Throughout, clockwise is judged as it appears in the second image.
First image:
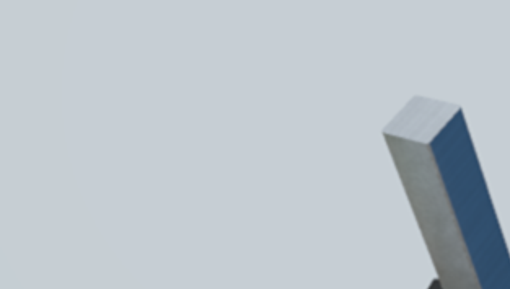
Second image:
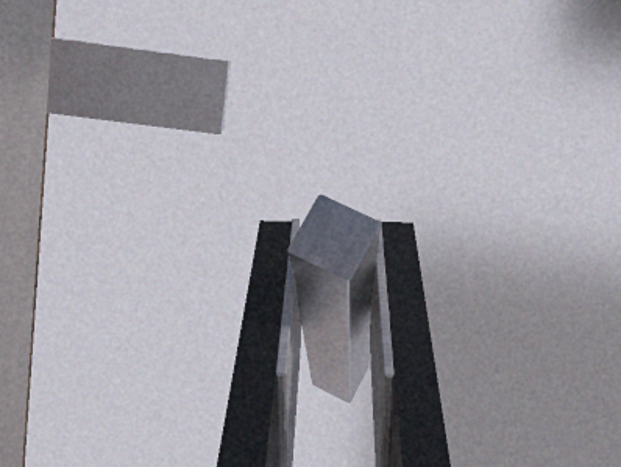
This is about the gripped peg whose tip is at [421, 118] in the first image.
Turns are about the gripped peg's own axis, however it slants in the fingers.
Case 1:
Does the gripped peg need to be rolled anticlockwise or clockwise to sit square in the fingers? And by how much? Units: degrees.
26.5° anticlockwise
